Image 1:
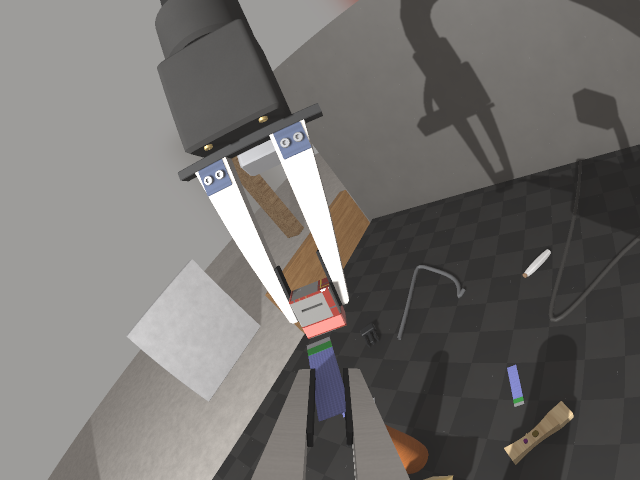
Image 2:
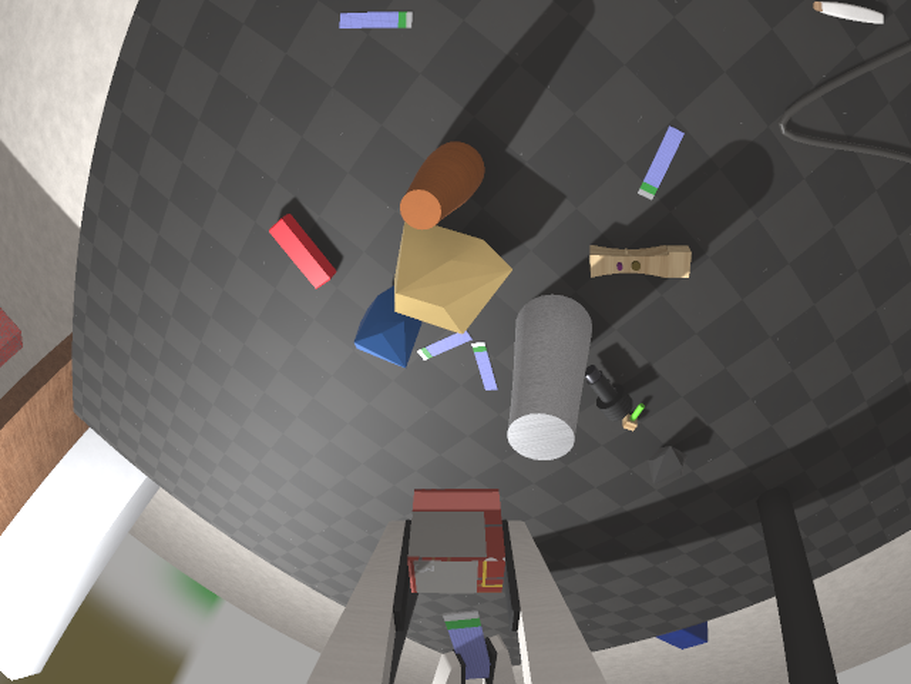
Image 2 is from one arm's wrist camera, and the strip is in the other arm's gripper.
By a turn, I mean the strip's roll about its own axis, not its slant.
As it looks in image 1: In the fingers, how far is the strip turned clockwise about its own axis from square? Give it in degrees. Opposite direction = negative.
-21.0
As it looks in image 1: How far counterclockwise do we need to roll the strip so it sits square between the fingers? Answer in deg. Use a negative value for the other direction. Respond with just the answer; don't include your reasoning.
-21.0
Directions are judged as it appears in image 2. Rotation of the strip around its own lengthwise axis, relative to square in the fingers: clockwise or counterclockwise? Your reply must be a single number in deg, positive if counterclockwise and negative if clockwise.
-21.0
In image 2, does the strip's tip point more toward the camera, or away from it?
toward
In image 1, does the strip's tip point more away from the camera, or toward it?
away
